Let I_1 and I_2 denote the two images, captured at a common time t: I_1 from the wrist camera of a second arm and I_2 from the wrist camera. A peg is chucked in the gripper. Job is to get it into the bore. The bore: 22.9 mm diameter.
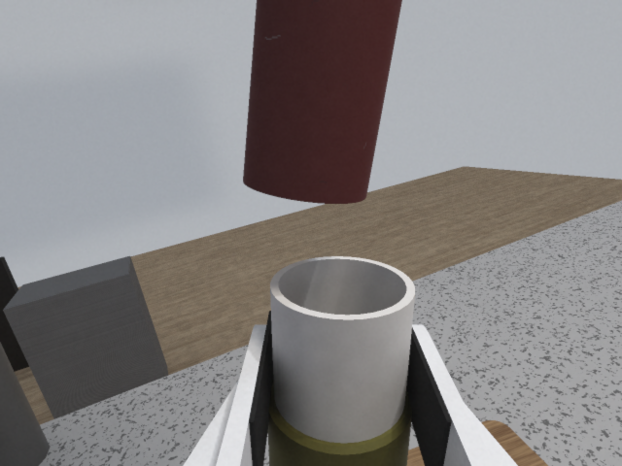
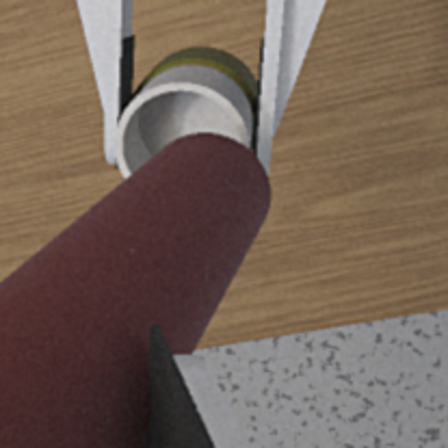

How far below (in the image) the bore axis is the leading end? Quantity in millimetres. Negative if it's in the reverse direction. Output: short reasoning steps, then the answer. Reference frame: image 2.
Leading end at (206, 191), bore at (179, 147)
Gap along the axis ≈ 16.7 mm
Pushed straight in, it lands at (213, 167)
Its miss has a component of 17.6 px down in the image
Scale that way ≈ 4.9 px/mm
Offset = 17.6 / 4.9 = 3.6 mm
So: 3.6
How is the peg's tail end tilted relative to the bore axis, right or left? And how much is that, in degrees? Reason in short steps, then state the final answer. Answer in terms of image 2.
Leading end at (206, 191)
50 mm back along its center line: (123, 291)
If it were straight, that would be at (175, 303)
The difference has a component of 53.2 px left
At about 8.13 px/mm, that's 53.2 / 8.13 = 6.5 mm
Its tail end leans asin(6.5 / 50) = 7° that way, so its leading end points right
So: Left, 7 degrees
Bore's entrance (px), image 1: (341, 282)
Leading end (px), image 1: (305, 187)
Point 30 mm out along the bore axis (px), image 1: (346, 107)
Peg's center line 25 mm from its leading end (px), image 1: (325, 30)
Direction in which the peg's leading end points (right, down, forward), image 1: [-0.13, 0.94, 0.31]
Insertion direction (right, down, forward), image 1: [0.00, 0.95, 0.31]
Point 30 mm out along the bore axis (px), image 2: (160, 188)
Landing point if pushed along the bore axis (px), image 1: (305, 273)
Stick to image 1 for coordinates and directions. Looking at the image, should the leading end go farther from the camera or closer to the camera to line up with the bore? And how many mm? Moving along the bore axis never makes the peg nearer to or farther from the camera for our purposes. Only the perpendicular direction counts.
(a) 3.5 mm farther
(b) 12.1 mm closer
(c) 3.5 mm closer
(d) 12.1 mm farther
c
